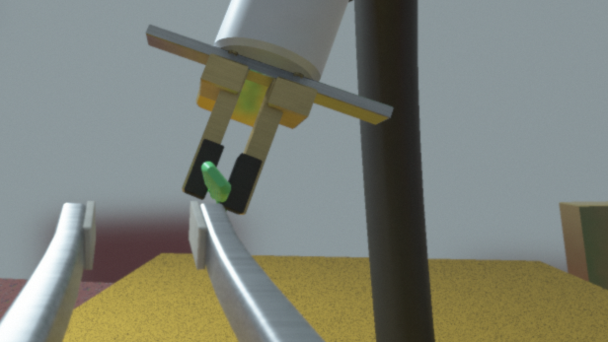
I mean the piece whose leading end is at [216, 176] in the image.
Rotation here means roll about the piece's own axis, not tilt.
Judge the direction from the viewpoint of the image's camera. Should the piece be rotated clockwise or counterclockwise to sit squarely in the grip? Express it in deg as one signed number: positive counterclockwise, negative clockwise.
30
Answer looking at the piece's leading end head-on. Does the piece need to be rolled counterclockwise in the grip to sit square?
Yes
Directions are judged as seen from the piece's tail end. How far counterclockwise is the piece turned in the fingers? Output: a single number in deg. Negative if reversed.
30
